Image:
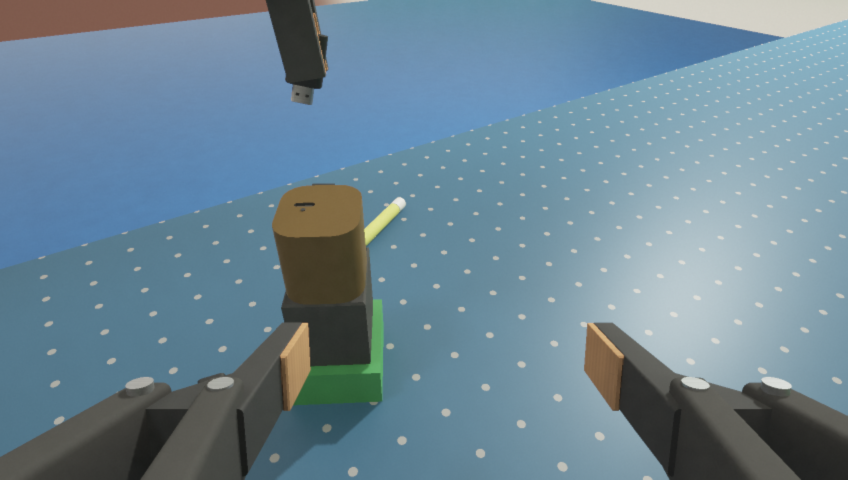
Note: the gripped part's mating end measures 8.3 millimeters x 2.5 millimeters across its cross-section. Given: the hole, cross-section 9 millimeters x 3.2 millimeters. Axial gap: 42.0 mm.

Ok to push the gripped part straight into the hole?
No. Tilt the gripped part's back end 14° left and 6° toward the camera, pivoting on its tip. Twist it 3° clockwise, as seen from its back end. Shift the gripped part 5.1 mm left and 6.8 mm toward the camera. Then push it straight in.
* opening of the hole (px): (304, 204)
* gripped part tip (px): (301, 102)
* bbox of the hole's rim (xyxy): [294, 202, 315, 206]
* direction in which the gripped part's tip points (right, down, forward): [-0.22, 0.87, 0.44]
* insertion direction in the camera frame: [-0.01, 0.81, 0.59]
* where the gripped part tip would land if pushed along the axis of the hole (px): (315, 195)
